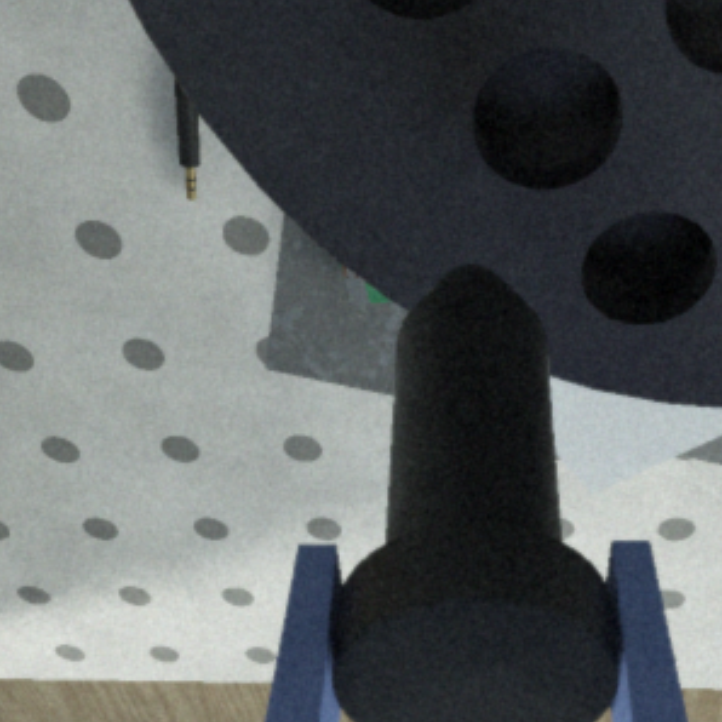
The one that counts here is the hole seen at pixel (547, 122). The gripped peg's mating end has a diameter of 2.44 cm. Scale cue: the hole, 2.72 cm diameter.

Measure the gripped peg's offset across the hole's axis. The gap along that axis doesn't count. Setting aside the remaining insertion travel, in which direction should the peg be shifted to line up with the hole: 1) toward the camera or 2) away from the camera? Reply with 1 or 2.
1
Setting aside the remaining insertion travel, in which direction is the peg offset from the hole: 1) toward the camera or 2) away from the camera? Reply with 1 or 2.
2
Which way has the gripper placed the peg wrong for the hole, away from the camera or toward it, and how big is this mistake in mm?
Away from the camera, 12.3 mm.
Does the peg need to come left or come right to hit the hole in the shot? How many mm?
Right, 14.9 mm
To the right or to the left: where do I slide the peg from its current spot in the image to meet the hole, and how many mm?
To the right, 14.9 mm
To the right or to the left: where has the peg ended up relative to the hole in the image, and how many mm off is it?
To the left, 14.9 mm
